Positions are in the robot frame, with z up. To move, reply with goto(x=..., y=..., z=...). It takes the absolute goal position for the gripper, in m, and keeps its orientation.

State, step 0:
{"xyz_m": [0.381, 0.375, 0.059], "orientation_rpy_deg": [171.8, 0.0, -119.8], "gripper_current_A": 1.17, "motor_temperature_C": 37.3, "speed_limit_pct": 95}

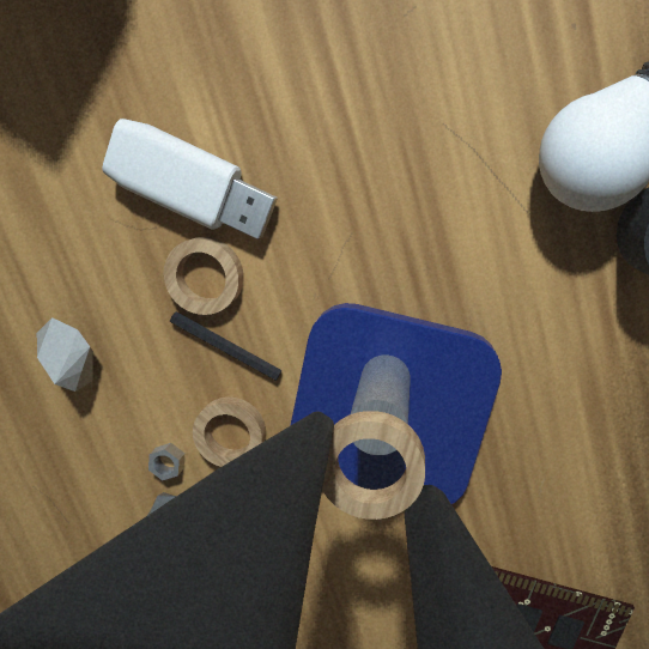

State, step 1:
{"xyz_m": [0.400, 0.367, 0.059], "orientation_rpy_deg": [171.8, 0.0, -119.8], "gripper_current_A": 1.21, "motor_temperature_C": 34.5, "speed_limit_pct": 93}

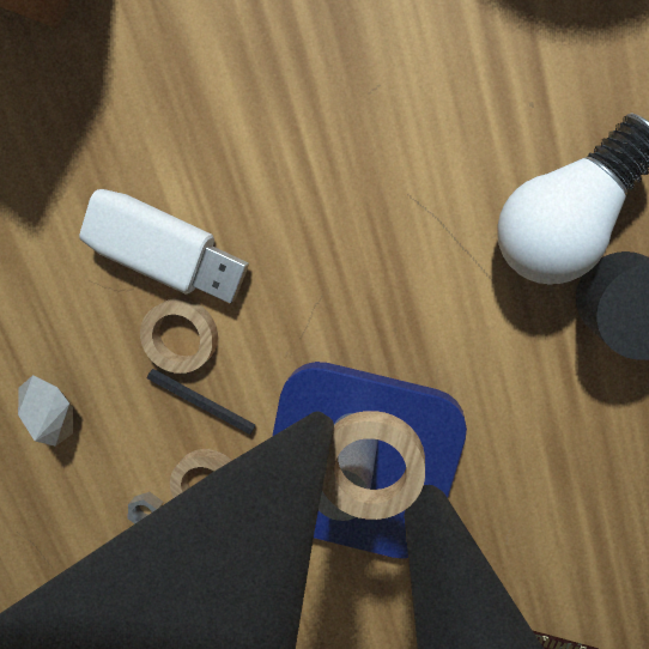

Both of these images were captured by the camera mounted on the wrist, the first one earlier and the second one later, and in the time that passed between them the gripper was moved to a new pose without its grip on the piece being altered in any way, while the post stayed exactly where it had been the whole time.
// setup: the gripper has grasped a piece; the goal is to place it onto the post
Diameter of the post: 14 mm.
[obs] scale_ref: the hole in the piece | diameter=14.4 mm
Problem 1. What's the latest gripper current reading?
1.21 A

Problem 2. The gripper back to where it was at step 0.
goto(x=0.381, y=0.375, z=0.059)

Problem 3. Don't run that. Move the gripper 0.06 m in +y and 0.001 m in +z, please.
goto(x=0.400, y=0.427, z=0.060)
